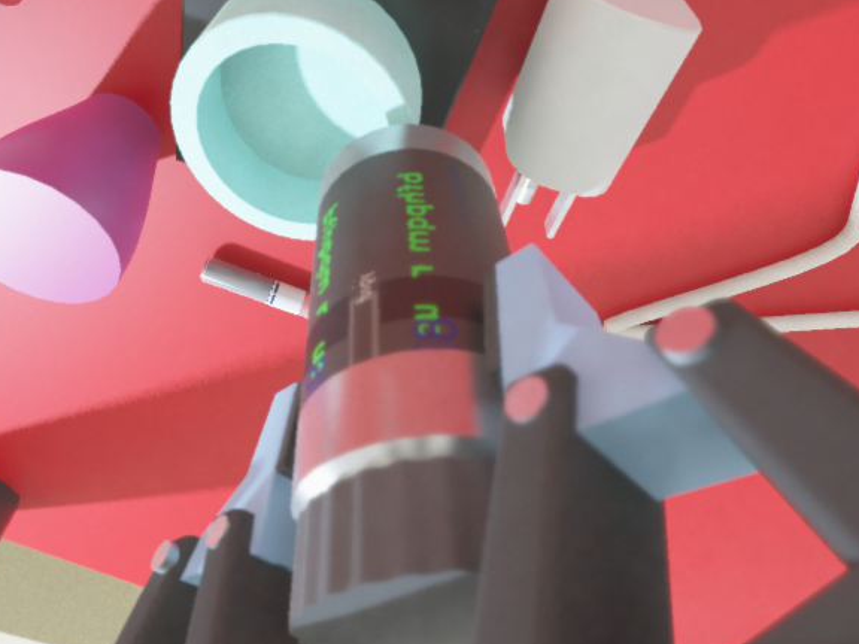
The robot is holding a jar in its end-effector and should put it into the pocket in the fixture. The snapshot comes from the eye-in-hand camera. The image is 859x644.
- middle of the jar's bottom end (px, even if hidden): [406, 199]
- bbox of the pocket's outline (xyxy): [196, 43, 391, 224]
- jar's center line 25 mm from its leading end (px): [413, 281]
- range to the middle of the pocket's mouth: 12.3 cm
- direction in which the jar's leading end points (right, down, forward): [-0.06, -0.75, 0.66]
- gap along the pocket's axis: 0.20 cm
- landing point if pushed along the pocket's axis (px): [407, 194]
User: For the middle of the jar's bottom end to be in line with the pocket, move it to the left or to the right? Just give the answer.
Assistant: left
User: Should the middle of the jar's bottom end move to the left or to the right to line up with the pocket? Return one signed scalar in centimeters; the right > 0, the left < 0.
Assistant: -2.42
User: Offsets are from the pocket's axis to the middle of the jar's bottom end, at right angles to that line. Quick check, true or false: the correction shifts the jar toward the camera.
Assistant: True
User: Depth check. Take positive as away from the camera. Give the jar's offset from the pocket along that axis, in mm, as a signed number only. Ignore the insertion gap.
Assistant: +4.1
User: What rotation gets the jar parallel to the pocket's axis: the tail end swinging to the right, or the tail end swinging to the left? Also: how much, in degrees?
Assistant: 6° left
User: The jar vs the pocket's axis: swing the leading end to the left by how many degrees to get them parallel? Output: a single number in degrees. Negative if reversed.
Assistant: -6
